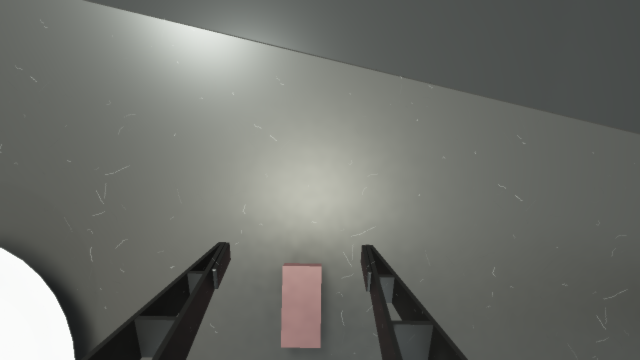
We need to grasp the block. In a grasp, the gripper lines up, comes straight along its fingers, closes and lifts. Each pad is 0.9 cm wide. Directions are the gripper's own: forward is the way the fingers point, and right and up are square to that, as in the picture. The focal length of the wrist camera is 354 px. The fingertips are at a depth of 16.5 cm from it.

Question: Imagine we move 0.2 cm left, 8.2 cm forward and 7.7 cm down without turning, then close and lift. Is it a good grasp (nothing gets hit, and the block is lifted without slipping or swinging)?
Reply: Yes
